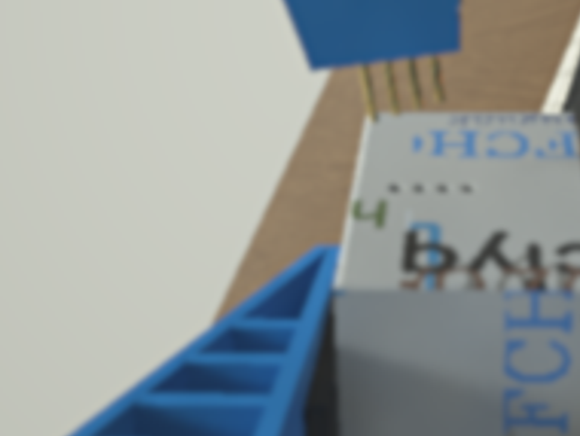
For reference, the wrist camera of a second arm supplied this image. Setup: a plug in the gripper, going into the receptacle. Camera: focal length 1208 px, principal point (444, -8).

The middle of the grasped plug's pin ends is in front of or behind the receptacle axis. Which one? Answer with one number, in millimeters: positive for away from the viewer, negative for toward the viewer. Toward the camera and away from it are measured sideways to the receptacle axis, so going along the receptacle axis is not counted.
3
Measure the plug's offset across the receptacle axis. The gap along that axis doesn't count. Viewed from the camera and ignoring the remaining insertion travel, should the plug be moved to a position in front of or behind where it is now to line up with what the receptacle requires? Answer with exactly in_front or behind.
in_front
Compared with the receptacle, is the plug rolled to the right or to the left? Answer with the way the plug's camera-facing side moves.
Right
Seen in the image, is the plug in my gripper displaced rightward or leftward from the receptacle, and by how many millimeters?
Leftward, 2 mm
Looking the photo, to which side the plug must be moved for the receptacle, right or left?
Right
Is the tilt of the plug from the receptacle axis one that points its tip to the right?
Yes
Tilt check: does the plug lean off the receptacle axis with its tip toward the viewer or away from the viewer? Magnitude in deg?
2° toward
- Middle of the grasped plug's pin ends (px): (407, 110)
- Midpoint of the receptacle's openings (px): (432, 188)
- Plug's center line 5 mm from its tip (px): (399, 67)
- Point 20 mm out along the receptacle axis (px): (430, 10)
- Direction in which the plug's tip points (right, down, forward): [0.15, 0.94, 0.31]
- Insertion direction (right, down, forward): [0.01, 0.94, 0.34]
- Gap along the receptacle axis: 7 mm
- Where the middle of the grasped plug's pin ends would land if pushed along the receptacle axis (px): (408, 173)
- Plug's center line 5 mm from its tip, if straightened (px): (406, 67)
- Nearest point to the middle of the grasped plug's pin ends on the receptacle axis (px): (431, 123)
